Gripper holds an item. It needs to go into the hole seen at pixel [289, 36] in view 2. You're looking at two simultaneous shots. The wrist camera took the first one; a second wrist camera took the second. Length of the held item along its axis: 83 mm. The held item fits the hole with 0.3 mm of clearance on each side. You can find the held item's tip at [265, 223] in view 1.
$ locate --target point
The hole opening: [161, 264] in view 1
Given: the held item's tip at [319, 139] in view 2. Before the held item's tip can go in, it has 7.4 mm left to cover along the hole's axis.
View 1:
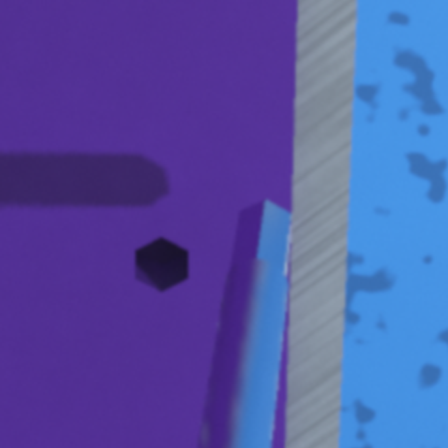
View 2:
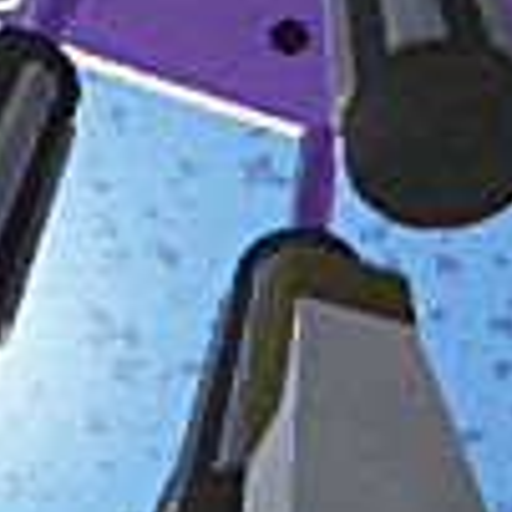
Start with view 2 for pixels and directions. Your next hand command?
Swing the item's tail end 3° right and 9° away from the camera, pivoting on its tip. Move the item 3.7 mm left and 11.2 mm toward the camera. Then slide it straight in.
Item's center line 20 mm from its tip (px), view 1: [246, 356]
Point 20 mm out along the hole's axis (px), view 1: [161, 370]
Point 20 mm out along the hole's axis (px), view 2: [288, 111]
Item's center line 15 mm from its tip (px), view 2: [313, 186]
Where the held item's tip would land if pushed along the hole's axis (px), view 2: [318, 112]
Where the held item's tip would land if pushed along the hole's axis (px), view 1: [260, 190]
